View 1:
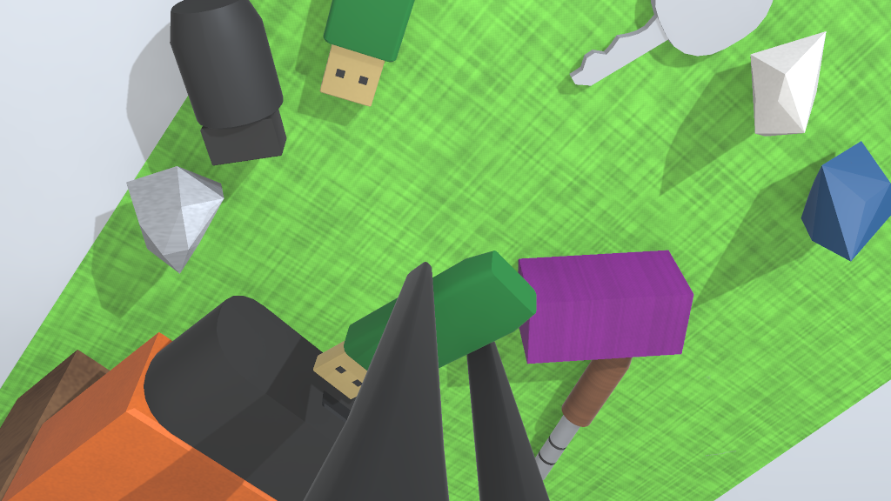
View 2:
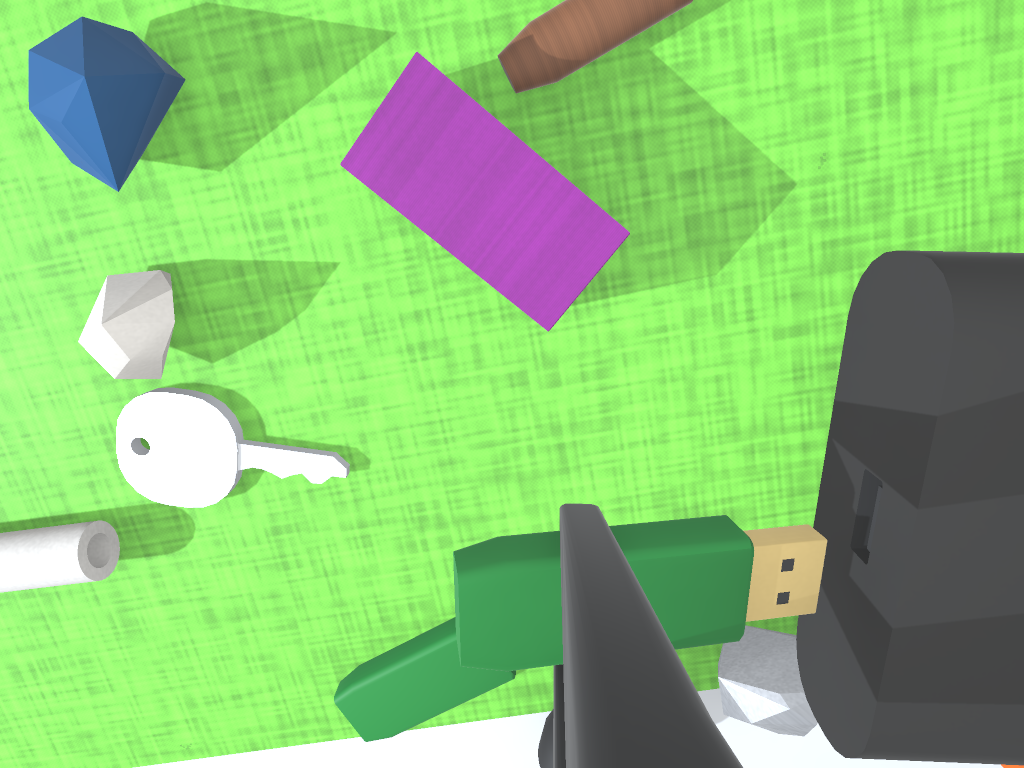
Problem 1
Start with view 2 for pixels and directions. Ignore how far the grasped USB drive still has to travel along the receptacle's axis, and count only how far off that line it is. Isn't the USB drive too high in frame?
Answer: No

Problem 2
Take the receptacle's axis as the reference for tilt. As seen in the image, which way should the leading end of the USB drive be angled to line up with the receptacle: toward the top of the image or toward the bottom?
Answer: bottom

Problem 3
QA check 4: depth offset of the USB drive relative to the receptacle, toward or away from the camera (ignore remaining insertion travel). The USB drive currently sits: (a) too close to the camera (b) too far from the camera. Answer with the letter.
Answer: b

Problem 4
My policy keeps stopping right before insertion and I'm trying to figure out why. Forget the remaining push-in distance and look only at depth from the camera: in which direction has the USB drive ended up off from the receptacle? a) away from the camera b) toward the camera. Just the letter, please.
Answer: a

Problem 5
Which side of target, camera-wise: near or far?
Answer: Far.

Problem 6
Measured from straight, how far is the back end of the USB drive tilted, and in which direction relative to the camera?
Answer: 10°, toward the camera
